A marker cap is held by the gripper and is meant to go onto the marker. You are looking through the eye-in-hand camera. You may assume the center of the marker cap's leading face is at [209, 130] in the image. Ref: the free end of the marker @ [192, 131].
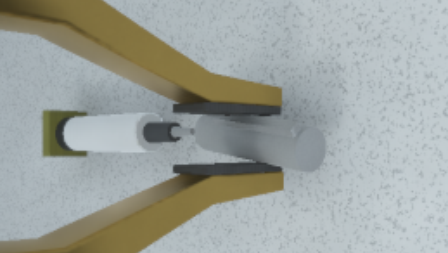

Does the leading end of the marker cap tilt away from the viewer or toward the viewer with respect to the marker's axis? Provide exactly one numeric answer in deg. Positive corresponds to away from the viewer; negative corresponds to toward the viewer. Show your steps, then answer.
If it were straight, the marker cap would be seen about 40° from end-on
It's seen about 37° from end-on
Its tail end leans 40 - 37 = 3° toward the viewer, so its leading end points away from the viewer
Final answer: +3
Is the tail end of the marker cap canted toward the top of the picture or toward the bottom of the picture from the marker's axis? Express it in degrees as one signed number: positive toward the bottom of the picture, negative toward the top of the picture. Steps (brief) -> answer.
Leading end at [209, 130]
30 mm back along its center line: [270, 142]
If it were straight, that would be at [274, 129]
The difference has a component of 13.2 px toward the bottom of the picture
At about 3.49 px/mm, that's 13.2 / 3.49 = 3.8 mm
Its tail end leans asin(3.8 / 30) = 7° that way, so its leading end points toward the top of the picture
Final answer: +7
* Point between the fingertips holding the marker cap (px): [265, 139]
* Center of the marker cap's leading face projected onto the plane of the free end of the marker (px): [188, 131]
